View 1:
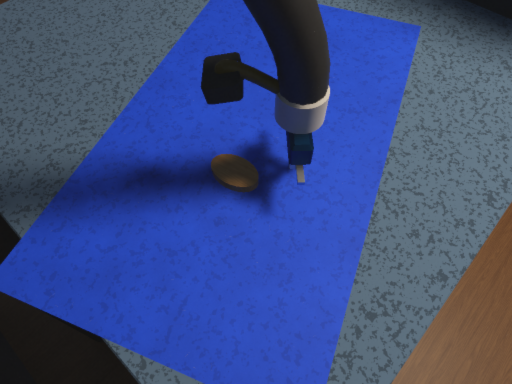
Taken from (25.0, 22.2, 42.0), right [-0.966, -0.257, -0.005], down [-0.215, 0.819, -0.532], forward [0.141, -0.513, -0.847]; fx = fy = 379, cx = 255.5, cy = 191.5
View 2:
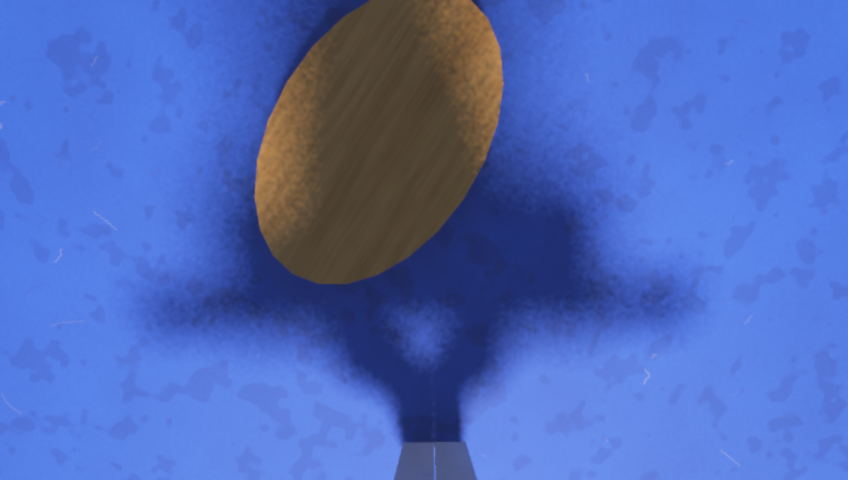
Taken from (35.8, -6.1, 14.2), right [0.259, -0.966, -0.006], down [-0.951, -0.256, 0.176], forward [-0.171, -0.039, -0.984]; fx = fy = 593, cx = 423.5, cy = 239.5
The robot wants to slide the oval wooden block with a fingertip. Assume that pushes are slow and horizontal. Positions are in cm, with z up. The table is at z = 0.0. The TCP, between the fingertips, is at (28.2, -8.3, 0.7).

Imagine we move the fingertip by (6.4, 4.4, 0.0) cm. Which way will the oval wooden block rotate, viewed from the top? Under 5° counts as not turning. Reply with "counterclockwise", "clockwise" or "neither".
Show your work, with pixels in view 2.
The push goes from (434, 461) to (320, 163).
In view 2, it goes mostly up.
The center of mass is at (379, 141).
The push's line passes left of the center of mass.
Pushing up, left of the center of mass, turns it clockwise.
Answer: clockwise

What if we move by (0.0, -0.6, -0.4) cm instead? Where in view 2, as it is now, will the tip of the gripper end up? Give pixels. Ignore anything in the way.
(458, 458)
